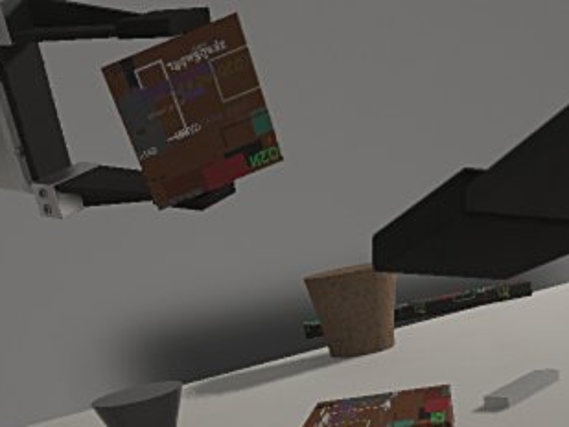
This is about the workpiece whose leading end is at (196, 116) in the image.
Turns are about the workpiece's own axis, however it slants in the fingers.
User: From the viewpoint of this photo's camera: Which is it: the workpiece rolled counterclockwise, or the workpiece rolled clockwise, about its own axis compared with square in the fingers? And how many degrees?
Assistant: counterclockwise, 10.9°
